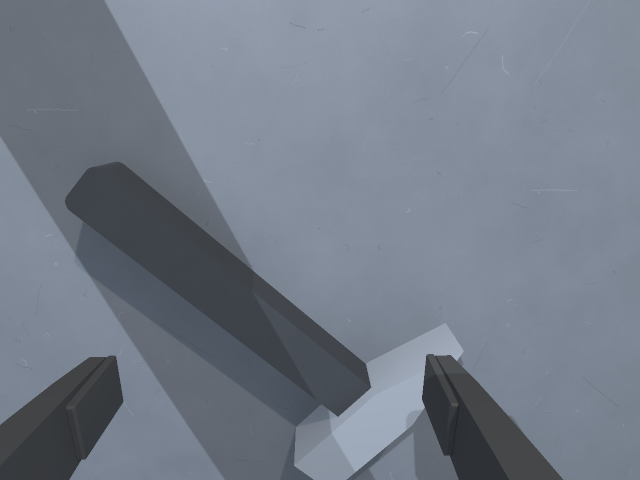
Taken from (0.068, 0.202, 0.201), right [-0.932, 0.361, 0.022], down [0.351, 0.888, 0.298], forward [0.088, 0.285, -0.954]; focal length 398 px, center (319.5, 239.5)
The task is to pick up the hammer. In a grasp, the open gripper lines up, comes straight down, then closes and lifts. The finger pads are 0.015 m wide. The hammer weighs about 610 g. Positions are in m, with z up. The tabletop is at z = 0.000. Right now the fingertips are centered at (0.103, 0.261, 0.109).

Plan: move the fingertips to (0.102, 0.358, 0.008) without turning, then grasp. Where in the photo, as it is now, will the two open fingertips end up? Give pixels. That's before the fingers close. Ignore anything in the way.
(286, 400) and (426, 399)

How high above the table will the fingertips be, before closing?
0.008 m

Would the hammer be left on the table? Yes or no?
No

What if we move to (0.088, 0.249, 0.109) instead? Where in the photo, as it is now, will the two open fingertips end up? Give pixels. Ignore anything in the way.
(147, 323) and (463, 322)

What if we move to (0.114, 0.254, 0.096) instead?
(95, 344) and (370, 343)
